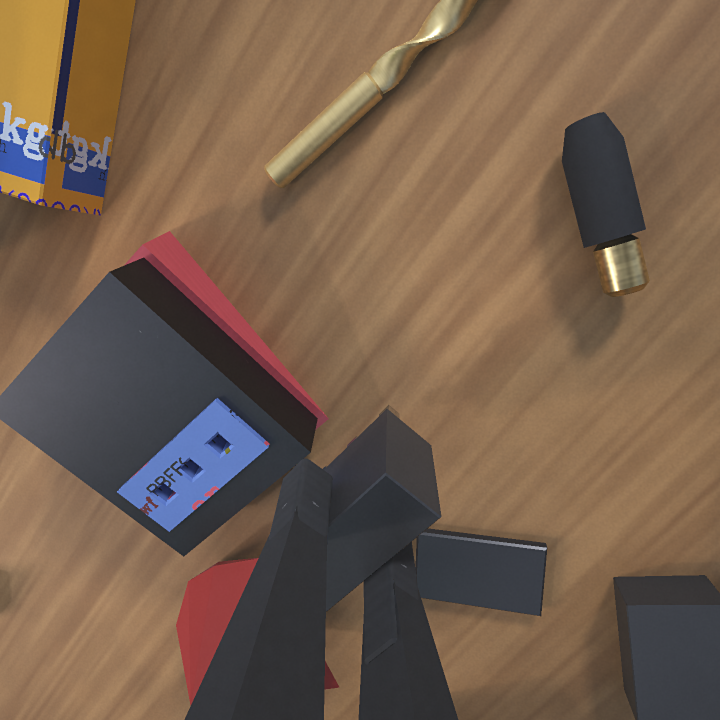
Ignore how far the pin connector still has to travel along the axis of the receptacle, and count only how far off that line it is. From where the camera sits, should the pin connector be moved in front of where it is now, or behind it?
behind
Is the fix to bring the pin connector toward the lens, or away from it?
Away from the lens, 28.3 mm.
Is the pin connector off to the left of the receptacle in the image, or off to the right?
It's off to the right.
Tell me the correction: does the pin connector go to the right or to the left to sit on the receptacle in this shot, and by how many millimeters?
To the left, 39.6 millimeters
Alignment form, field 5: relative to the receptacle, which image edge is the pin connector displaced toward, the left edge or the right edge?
Right edge
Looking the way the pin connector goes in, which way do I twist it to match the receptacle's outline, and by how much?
Clockwise, 6°
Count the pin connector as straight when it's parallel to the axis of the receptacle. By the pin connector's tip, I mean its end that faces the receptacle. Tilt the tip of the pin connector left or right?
Left
